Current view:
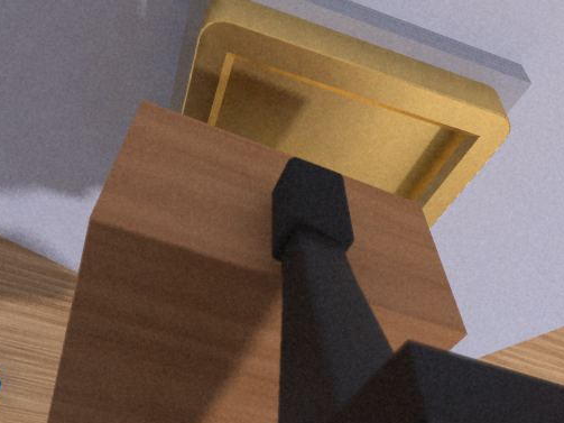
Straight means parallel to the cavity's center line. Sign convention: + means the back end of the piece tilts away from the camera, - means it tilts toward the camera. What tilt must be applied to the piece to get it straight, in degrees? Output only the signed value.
+7
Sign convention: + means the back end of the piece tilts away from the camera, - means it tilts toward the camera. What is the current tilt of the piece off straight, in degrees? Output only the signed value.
-7
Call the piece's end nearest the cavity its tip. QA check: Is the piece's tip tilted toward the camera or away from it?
The tip is tilted 7° away from the camera.
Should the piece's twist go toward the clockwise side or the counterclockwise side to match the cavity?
counterclockwise
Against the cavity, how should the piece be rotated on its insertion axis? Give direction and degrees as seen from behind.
Anticlockwise 4°
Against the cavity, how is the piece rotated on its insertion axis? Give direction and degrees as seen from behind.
Clockwise 4°
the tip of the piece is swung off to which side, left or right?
left
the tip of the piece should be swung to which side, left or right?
right
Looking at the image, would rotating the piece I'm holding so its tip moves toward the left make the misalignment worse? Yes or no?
Yes
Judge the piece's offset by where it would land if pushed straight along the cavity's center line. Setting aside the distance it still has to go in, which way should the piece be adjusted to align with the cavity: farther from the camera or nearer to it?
Farther
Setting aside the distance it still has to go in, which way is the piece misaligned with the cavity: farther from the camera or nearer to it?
Nearer
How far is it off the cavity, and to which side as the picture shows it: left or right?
16.9 mm to the left
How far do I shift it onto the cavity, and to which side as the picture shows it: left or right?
16.9 mm to the right
